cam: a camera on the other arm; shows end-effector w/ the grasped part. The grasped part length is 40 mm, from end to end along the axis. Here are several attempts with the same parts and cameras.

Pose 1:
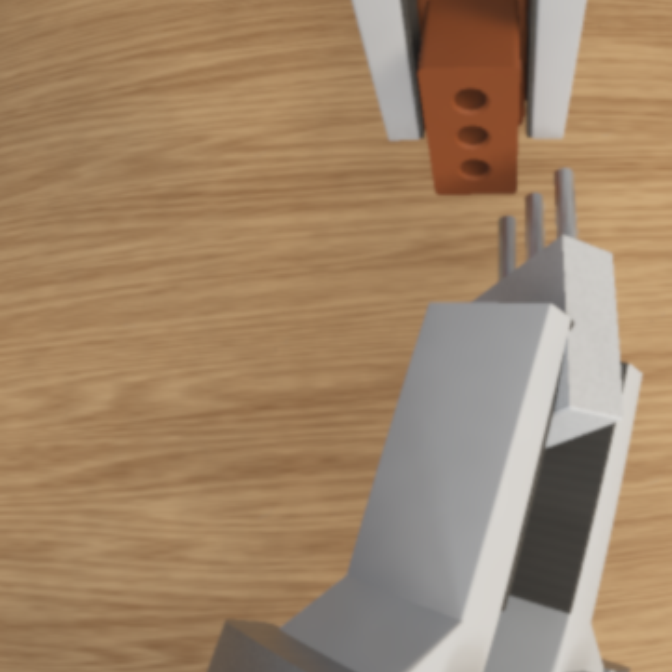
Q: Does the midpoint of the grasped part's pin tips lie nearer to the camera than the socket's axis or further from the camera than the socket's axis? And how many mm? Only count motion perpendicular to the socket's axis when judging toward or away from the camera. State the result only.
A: 12 mm further
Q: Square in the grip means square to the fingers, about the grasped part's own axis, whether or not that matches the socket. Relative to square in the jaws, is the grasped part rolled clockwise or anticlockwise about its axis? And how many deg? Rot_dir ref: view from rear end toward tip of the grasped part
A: 23 deg anticlockwise
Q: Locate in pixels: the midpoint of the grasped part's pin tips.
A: (534, 198)
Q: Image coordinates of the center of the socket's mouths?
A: (472, 137)
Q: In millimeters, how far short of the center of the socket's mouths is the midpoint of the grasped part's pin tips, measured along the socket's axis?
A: 3 mm

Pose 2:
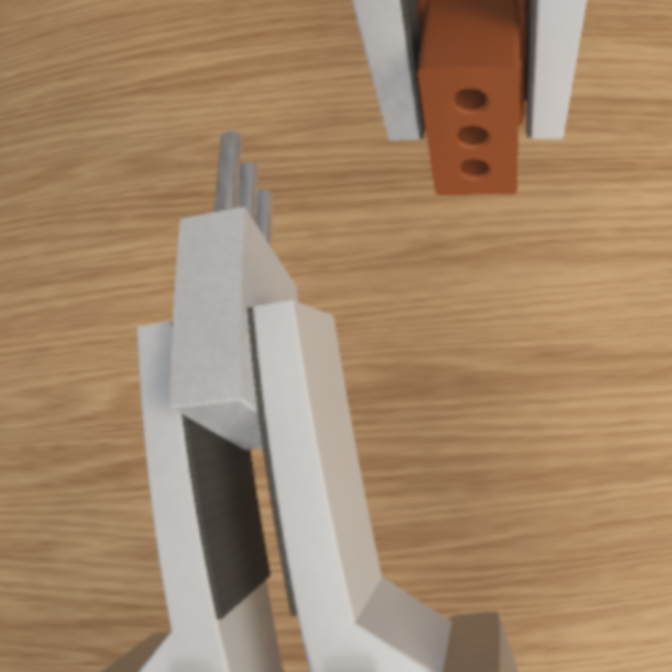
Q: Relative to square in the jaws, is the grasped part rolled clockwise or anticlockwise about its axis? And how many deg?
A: 2 deg clockwise
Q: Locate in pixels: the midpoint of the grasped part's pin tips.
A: (248, 167)
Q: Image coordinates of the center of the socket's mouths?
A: (472, 137)
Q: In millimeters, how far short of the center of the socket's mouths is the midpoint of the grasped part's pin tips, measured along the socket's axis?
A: 5 mm

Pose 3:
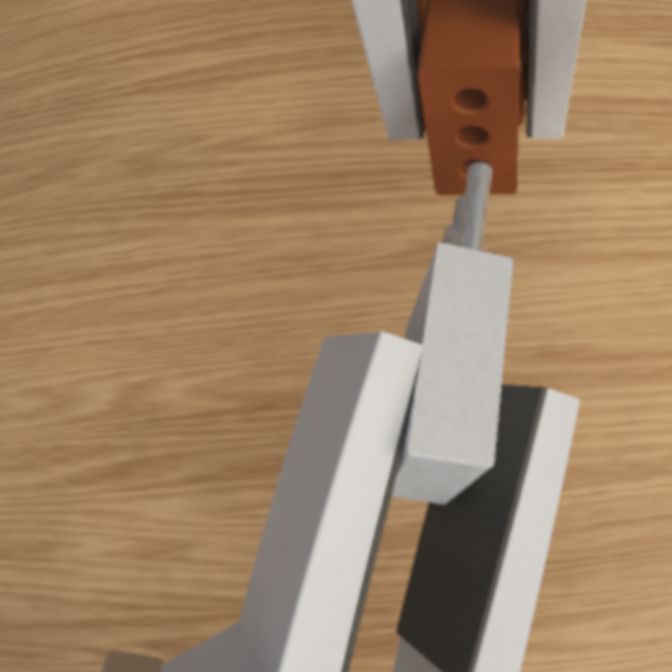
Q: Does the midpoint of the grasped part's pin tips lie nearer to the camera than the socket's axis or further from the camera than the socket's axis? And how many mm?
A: 0 mm
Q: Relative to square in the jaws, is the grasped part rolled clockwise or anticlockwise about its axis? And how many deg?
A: 19 deg anticlockwise
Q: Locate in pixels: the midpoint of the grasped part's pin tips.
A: (466, 202)
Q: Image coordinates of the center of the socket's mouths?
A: (472, 137)
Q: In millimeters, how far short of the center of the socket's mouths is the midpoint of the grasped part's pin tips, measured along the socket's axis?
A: 12 mm
